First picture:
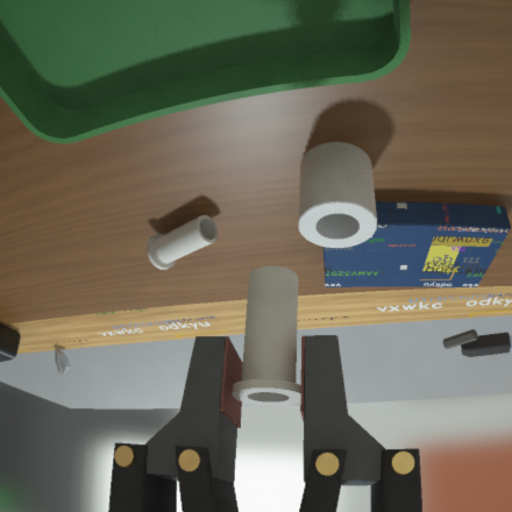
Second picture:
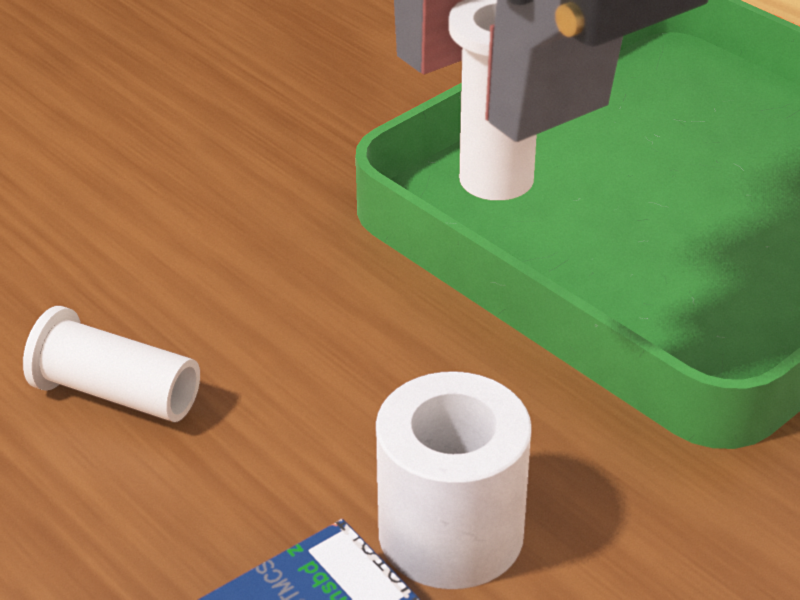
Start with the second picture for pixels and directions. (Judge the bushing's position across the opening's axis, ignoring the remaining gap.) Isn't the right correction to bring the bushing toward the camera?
Yes
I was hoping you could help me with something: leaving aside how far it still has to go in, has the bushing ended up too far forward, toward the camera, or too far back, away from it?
back
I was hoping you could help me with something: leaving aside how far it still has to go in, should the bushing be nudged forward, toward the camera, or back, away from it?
forward
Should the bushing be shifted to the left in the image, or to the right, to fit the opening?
It should be shifted to the left.
